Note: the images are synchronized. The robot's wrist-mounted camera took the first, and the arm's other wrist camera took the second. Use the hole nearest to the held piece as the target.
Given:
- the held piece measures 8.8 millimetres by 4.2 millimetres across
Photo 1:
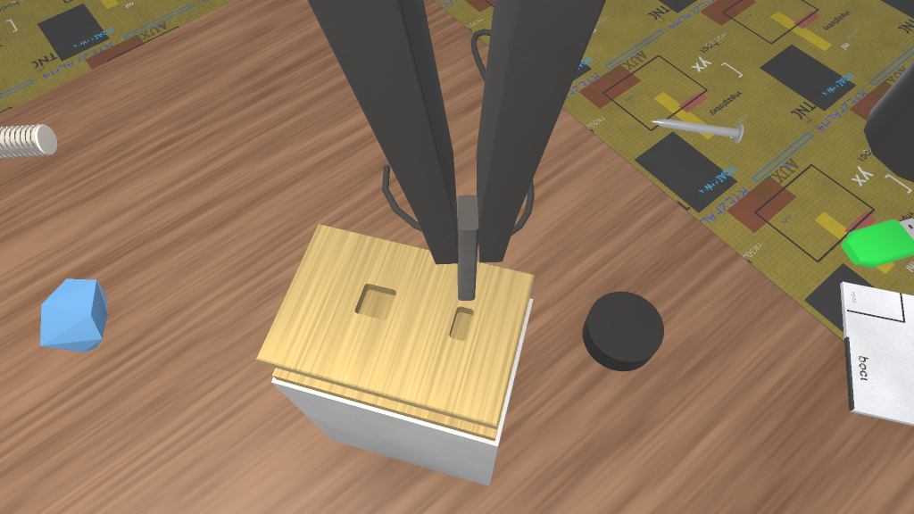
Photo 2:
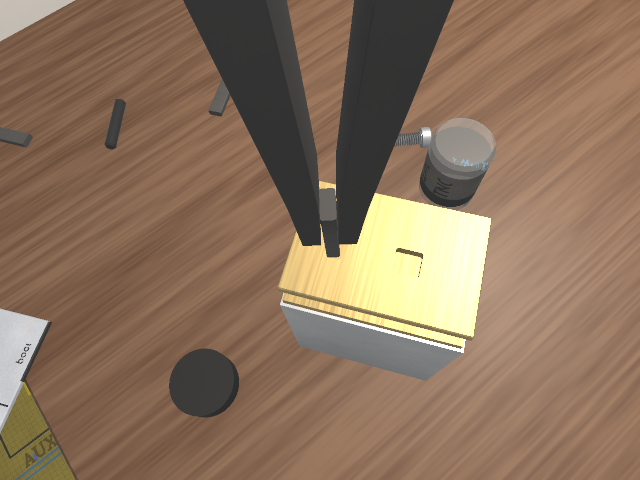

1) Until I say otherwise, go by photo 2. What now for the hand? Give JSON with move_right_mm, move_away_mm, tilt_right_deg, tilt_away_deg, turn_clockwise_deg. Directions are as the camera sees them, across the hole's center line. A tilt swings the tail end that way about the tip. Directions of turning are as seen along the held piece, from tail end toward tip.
{"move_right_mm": 1.5, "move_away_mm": 4.7, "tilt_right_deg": 1, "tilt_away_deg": 3, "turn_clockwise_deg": 17}
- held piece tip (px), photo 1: [466, 284]
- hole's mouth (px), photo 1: [461, 323]
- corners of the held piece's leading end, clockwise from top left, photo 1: [457, 269], [473, 269], [475, 300], [458, 300]
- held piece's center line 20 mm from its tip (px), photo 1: [467, 240]
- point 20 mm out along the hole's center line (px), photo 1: [460, 291]
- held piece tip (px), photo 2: [332, 243]
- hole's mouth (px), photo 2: [337, 246]
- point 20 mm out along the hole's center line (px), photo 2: [336, 221]
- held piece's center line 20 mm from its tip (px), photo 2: [329, 219]
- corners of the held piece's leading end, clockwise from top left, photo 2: [325, 230], [338, 230], [340, 257], [326, 257]
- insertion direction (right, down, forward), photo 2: [0.05, 0.39, 0.92]
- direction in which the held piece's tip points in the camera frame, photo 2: [0.07, 0.34, 0.94]
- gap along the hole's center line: 13.5 mm
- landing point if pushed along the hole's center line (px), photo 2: [333, 259]
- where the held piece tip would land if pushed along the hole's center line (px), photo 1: [466, 306]
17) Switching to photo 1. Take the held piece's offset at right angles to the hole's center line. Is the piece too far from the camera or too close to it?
Too far from the camera, by 4.8 mm.
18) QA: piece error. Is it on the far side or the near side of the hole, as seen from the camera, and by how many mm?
Far side, 4.8 mm
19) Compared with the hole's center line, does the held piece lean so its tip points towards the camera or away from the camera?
towards
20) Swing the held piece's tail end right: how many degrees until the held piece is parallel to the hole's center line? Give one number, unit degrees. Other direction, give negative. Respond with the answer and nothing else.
-1
